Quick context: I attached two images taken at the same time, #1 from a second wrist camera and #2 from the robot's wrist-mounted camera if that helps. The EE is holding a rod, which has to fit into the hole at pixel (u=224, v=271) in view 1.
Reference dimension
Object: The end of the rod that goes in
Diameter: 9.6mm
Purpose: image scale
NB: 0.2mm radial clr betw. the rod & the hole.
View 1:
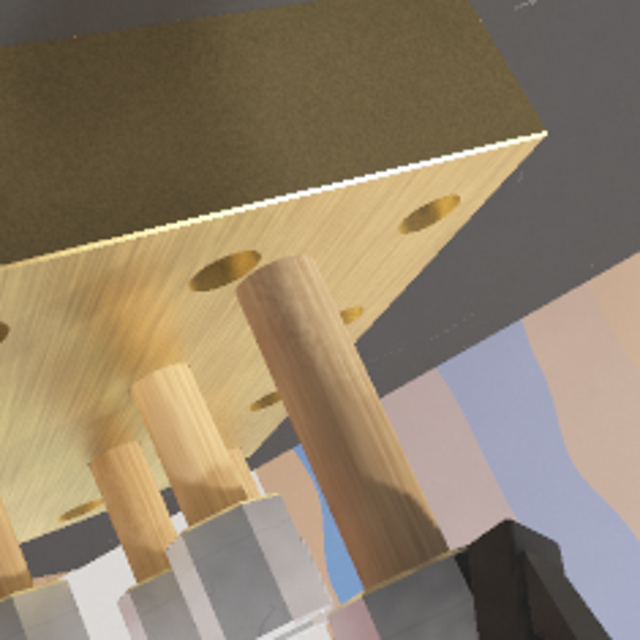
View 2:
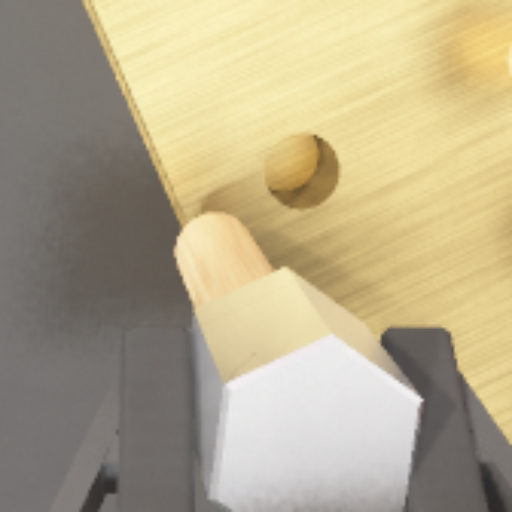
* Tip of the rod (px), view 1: (275, 277)
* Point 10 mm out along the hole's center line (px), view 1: (257, 340)
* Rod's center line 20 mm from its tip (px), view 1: (348, 439)
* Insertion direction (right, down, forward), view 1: [-0.43, -0.85, 0.29]
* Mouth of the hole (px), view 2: (302, 171)
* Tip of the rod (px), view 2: (214, 251)
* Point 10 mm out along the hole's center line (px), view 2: (320, 186)
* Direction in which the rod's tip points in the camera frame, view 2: [-0.11, -0.09, 0.99]
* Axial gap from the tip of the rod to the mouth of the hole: 8.3 mm
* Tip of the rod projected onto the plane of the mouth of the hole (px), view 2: (204, 234)
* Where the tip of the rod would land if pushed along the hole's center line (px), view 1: (244, 215)
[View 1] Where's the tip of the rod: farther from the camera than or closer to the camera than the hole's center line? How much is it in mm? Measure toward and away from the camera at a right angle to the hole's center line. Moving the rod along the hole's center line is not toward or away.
14.3 mm closer
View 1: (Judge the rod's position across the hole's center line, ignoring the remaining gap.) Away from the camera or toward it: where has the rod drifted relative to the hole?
Toward it
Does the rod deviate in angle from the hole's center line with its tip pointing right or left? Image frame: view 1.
Right
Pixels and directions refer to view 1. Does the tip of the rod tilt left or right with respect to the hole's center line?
Right
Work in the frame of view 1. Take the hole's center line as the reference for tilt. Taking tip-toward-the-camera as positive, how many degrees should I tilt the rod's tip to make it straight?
2 degrees
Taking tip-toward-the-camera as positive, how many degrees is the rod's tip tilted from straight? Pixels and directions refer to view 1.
-2 degrees
